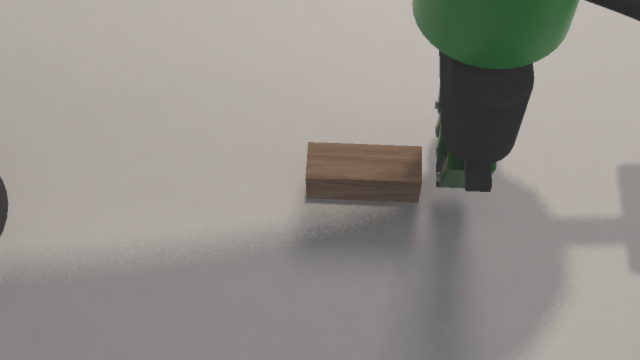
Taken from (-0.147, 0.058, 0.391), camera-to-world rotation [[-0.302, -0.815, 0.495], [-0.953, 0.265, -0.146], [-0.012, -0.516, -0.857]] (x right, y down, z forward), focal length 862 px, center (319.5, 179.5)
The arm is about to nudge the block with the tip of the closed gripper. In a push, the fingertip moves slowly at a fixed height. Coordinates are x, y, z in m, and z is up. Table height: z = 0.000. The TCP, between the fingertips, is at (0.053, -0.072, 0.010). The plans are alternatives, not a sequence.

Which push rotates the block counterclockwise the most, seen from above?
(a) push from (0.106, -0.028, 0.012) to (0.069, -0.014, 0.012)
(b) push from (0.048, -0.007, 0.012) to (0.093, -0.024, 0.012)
(a)
